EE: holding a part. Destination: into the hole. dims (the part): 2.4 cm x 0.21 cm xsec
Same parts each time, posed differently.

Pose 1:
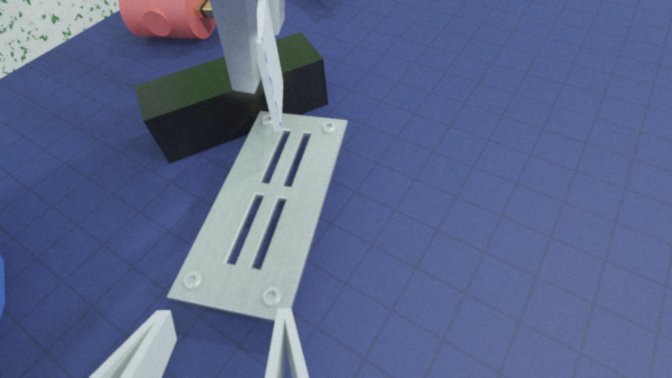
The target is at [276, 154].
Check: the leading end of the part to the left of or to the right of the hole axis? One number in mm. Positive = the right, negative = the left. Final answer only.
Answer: 5.0
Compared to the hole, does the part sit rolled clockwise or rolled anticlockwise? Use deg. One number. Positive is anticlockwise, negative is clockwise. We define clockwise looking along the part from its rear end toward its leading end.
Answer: 16
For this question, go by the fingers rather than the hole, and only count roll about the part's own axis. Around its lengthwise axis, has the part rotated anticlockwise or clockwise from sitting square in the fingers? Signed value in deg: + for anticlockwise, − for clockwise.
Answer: 12
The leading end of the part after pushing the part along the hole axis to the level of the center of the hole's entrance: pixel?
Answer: [285, 134]

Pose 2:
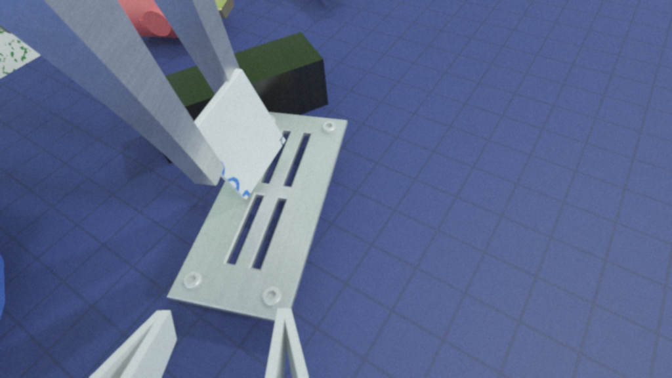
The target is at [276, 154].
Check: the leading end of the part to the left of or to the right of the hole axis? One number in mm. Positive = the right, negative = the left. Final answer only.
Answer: -5.1
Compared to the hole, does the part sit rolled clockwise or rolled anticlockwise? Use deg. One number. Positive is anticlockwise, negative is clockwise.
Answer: -17
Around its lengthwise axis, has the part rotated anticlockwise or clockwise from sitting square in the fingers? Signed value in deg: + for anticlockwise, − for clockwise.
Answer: -17
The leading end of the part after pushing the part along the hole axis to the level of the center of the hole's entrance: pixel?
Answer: [266, 175]

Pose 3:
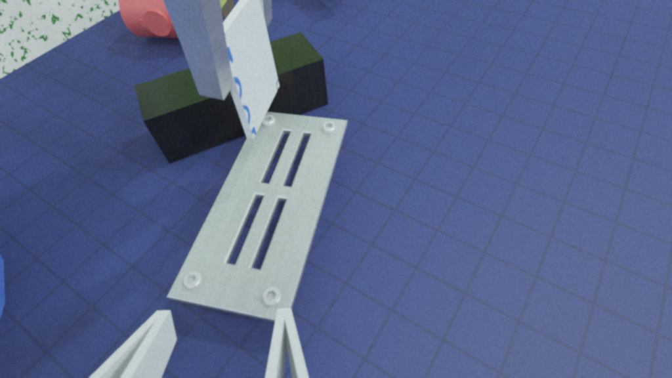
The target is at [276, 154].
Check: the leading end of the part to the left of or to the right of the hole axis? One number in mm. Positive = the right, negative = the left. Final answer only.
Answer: 0.0
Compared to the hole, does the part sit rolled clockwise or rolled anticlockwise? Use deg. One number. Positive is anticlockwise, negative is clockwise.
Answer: 0
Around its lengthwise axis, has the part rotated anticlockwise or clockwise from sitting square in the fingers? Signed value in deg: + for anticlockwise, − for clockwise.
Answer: 0
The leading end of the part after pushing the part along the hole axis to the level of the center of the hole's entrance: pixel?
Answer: [276, 154]

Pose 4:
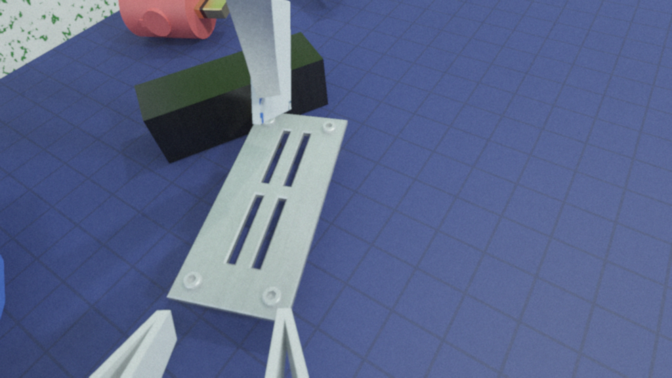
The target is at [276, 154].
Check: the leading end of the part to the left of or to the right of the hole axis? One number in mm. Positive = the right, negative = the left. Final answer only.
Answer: 2.3
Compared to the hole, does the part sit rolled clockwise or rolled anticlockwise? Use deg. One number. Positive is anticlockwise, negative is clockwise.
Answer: -1
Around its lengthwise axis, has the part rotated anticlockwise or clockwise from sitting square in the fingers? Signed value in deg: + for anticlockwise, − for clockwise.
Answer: -30
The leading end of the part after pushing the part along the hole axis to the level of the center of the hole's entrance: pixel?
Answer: [285, 160]
